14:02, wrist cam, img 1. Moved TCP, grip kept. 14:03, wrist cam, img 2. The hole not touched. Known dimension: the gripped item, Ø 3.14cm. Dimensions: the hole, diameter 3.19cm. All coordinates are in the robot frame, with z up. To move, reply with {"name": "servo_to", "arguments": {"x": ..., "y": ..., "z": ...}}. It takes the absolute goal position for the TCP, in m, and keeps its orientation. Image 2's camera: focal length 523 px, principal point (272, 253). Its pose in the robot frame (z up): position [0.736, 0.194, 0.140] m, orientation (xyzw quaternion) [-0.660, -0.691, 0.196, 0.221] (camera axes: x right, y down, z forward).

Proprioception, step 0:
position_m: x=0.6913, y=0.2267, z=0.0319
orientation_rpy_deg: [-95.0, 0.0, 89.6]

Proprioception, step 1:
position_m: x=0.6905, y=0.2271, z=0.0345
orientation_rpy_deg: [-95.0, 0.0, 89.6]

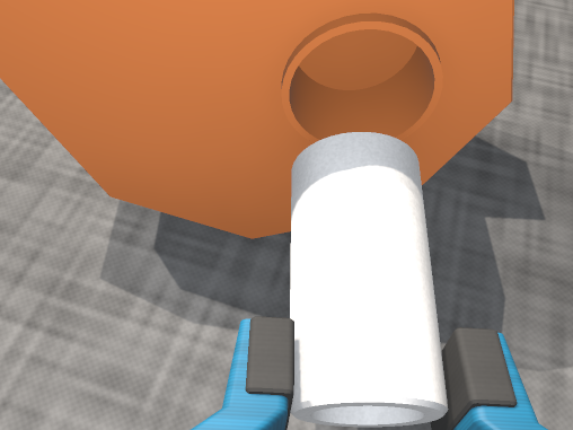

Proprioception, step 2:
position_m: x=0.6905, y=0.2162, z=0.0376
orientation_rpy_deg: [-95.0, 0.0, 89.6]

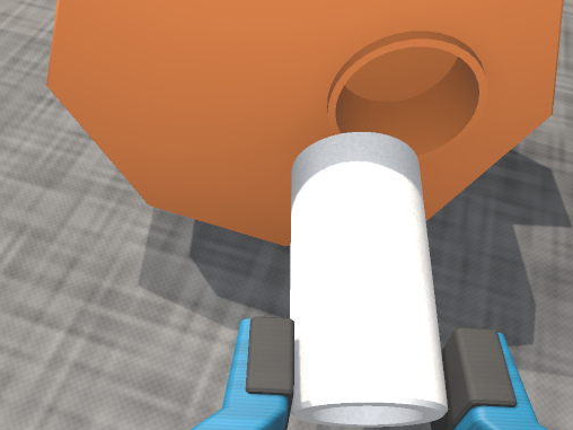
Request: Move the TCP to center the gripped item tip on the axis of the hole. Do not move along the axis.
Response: {"name": "servo_to", "arguments": {"x": 0.6905, "y": 0.2252, "z": 0.0548}}
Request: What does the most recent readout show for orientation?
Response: [-95.0, 0.0, 89.6]
